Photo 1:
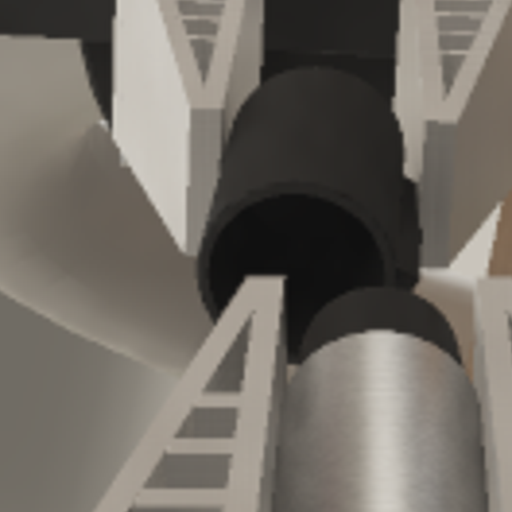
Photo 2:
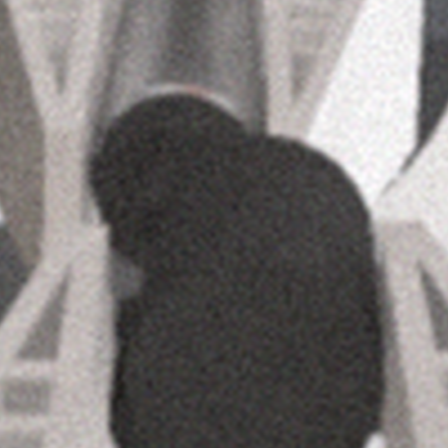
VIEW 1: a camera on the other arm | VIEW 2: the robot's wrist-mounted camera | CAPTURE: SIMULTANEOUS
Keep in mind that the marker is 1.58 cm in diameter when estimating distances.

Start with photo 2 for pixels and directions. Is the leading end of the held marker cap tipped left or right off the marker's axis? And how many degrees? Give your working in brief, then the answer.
Leading end at (263,240)
30 mm back along its center line: (256,365)
If it were straight, that would be at (269,350)
The difference has a component of 12.6 px left
At about 13.33 px/mm, that's 12.6 / 13.33 = 0.9 mm
Its tail end leans asin(0.9 / 30) = 2° that way, so its leading end points right
Final answer: Right, 2 deg
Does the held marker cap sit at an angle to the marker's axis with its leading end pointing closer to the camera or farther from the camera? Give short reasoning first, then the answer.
If it were straight, the held marker cap would be seen about 16° from end-on
It's seen about 18° from end-on
Its tail end leans 18 - 16 = 2° farther from the camera, so its leading end points closer to the camera
Final answer: Closer
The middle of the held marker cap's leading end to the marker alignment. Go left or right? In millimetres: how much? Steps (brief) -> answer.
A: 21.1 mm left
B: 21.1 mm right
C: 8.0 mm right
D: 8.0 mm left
Leading end at (263,240), marker at (172,223)
Gap along the axis ≈ 7.4 mm
Pushed straight on, it lands at (262,217)
Its miss has a component of 89.5 px right
Scale that way ≈ 11.18 px/mm
Offset = 89.5 / 11.18 = 8.0 mm
Final answer: D
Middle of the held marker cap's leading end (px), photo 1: (296,276)
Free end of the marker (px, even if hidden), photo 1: (380,319)
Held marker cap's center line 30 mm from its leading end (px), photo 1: (314,163)
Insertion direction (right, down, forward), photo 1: [0.00, 0.45, -0.89]
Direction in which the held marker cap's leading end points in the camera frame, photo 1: [-0.03, 0.42, -0.91]
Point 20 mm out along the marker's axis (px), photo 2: (167,289)
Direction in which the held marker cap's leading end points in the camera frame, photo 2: [0.03, -0.29, 0.96]
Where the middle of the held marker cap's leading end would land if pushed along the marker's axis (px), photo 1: (293,311)
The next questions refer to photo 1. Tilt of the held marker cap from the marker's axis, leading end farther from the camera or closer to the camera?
Closer
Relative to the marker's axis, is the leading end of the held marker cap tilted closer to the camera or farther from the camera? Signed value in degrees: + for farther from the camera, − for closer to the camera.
-2
